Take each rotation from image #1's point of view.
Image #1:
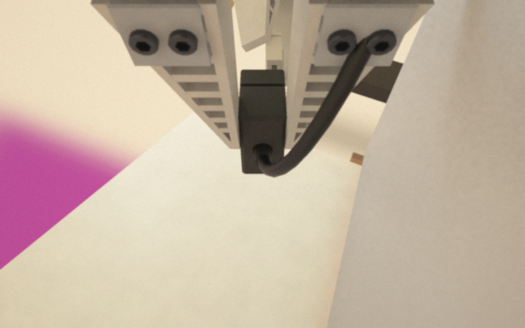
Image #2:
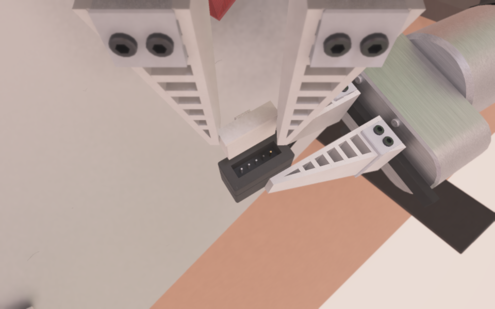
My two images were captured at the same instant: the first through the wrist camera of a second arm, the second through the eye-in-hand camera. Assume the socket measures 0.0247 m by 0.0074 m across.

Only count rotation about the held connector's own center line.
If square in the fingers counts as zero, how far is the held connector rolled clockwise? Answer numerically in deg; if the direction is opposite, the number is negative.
31.9

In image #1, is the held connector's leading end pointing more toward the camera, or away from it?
Toward

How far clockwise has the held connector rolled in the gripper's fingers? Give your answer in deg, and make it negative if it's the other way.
31.9
